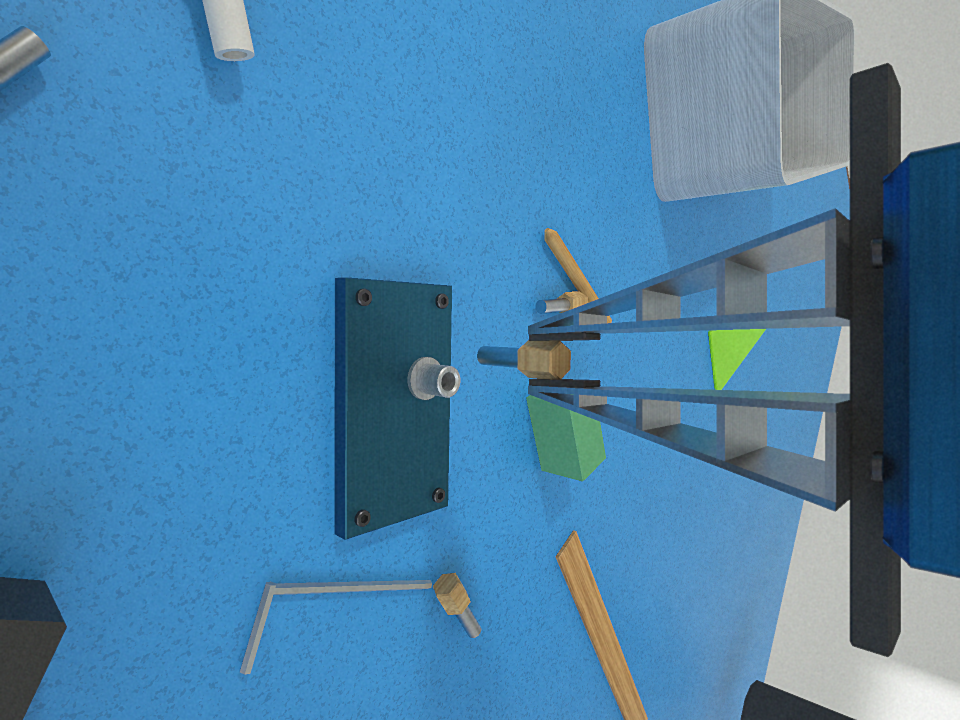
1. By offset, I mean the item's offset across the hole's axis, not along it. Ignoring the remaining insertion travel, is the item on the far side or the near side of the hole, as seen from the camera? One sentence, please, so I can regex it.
It is on the far side.
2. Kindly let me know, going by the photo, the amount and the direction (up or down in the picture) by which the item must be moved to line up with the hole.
Down, 9 mm
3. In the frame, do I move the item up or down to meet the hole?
down
